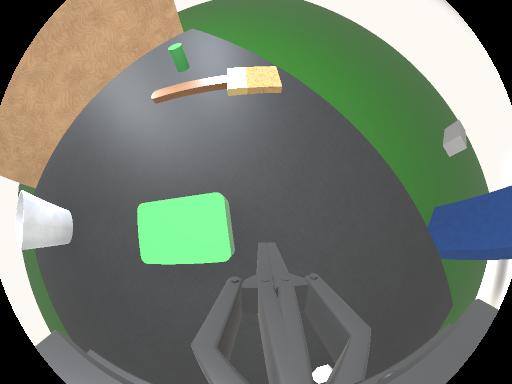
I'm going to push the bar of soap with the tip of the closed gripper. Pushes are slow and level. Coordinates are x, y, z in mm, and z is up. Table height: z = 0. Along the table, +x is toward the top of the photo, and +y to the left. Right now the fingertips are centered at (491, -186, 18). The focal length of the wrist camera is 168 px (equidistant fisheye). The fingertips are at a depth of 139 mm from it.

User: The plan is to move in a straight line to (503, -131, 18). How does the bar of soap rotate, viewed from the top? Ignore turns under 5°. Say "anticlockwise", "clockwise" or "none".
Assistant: none

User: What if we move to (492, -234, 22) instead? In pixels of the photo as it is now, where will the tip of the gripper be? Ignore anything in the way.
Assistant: (320, 248)
